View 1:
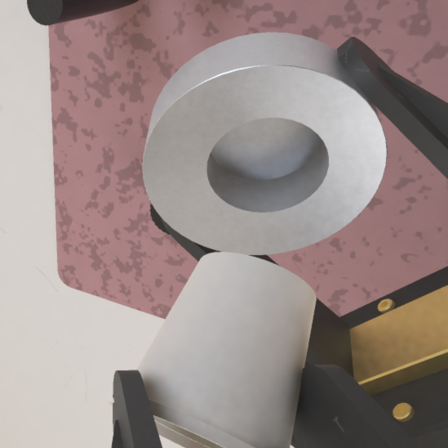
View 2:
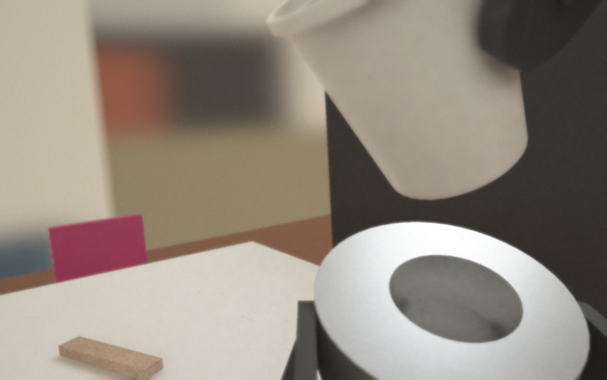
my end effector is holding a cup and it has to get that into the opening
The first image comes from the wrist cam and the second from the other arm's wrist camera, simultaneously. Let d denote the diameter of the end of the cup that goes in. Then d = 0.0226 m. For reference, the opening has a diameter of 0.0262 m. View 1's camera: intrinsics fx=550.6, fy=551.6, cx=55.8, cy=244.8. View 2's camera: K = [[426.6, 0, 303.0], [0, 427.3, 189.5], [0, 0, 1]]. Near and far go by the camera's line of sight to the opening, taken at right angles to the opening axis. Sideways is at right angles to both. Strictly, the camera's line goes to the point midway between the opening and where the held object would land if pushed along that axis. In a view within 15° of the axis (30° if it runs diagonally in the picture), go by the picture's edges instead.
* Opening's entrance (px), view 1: (265, 168)
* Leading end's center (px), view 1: (254, 281)
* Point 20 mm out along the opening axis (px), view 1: (269, 225)
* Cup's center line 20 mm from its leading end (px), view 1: (219, 375)
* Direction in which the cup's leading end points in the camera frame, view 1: [0.43, -0.85, 0.30]
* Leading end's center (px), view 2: (453, 154)
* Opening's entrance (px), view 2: (453, 292)
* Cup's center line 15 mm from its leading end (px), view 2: (421, 76)
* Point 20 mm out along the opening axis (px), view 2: (470, 209)
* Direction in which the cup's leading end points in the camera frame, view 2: [0.48, 0.76, 0.44]
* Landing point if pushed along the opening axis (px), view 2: (428, 297)
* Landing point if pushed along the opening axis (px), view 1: (251, 185)
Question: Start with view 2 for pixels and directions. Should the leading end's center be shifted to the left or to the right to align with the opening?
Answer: Right
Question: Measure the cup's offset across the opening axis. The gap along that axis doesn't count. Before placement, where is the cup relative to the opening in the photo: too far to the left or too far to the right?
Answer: It's too far to the left.
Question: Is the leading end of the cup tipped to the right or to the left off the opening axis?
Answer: Right
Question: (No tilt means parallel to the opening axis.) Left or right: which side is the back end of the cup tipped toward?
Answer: Left
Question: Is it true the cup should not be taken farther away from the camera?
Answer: No
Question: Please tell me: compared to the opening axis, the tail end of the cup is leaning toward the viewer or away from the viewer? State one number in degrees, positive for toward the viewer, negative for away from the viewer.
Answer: 13
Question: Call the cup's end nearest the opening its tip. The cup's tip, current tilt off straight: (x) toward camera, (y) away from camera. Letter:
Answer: y
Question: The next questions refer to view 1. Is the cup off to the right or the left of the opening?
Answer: It's off to the left.
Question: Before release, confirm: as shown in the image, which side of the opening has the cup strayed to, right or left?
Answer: Left
